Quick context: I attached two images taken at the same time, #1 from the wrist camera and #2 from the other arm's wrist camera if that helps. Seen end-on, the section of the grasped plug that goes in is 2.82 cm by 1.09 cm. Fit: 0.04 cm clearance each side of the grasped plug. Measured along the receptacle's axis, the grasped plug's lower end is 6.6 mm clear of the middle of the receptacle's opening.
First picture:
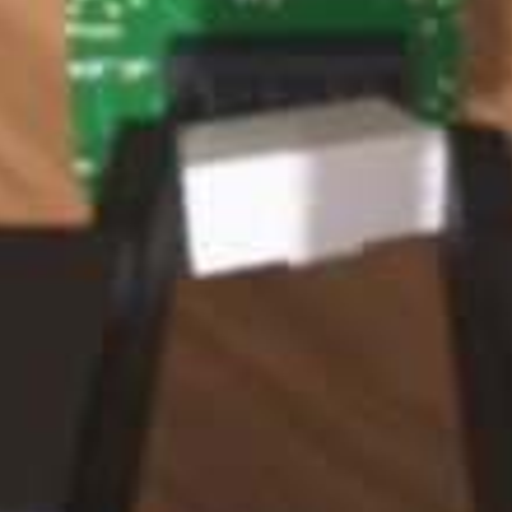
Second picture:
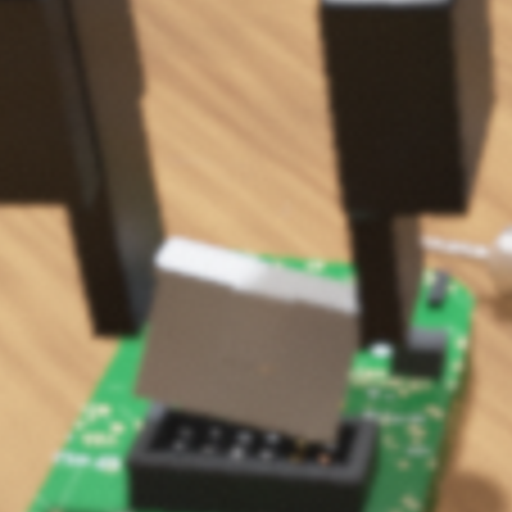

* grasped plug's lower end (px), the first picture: [279, 154]
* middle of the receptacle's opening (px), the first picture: [290, 114]
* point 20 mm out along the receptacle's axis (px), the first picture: [299, 194]
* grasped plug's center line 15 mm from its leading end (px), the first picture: [310, 186]
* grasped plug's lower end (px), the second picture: [238, 407]
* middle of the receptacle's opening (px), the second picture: [254, 437]
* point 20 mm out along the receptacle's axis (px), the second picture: [251, 321]
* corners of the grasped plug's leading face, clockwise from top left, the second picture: [146, 371], [339, 417], [331, 444], [130, 397]
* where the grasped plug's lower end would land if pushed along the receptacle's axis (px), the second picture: [239, 445]
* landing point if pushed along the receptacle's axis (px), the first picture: [277, 129]
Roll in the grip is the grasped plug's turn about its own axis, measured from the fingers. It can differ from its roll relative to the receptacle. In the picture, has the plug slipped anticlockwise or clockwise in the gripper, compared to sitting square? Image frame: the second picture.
anticlockwise
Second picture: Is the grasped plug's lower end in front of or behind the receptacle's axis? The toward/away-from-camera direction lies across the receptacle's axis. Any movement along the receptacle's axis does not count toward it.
in front
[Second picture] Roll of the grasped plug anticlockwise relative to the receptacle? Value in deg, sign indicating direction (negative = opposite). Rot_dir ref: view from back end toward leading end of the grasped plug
3
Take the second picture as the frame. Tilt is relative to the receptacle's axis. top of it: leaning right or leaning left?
right
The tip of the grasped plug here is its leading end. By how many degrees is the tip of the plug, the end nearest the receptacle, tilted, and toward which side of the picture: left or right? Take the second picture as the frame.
14° to the left
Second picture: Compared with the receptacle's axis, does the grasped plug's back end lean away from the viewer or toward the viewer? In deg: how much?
12° away
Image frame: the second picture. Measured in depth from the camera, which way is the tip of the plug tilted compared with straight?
Toward the camera
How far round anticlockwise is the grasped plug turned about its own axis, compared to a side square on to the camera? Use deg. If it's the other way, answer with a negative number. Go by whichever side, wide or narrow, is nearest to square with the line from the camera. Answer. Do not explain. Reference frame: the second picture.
-3
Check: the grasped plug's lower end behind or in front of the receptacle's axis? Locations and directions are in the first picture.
behind
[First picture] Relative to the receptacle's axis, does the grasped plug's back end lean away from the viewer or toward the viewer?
toward
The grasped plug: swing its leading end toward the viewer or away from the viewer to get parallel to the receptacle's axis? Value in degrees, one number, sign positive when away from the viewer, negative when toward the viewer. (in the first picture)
-14
